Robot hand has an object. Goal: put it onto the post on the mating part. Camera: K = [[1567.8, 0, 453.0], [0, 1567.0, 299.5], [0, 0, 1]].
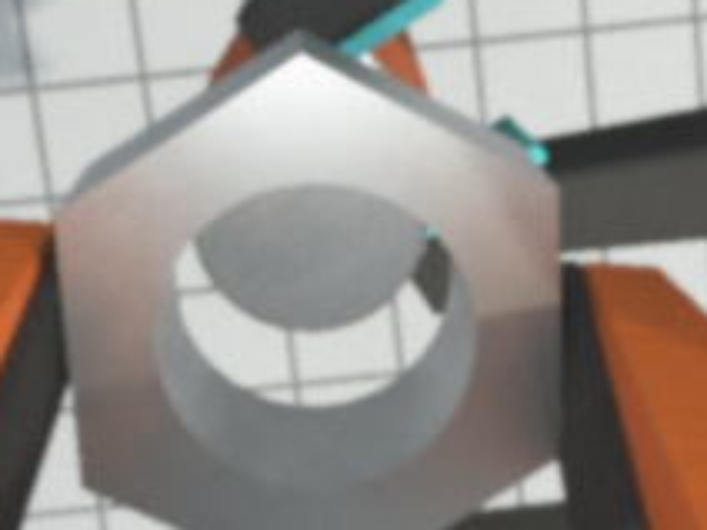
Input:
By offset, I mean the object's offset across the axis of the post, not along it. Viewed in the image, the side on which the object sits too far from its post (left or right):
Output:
Right
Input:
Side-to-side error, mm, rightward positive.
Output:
0.6 mm
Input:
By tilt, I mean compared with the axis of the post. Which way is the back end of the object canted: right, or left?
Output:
It's canted right.
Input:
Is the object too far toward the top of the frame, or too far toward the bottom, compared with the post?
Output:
Too far toward the bottom
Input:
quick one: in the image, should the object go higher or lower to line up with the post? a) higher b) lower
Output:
a
